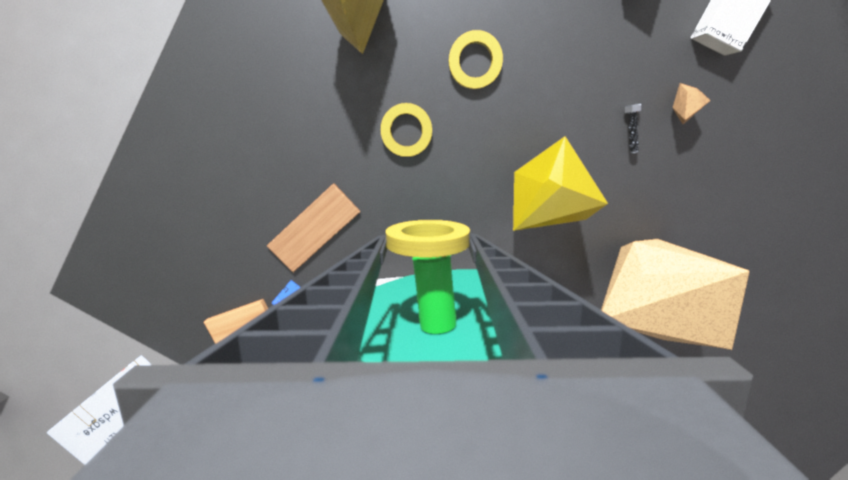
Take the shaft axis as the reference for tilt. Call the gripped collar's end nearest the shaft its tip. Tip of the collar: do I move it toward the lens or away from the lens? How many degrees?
Toward the lens, 2°

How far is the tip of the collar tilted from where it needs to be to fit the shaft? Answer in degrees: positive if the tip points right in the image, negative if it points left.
-5°

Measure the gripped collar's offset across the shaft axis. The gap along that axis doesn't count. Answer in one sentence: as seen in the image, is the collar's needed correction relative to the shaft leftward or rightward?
Its needed correction is rightward.

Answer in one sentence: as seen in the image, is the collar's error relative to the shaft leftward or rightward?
Its error is leftward.
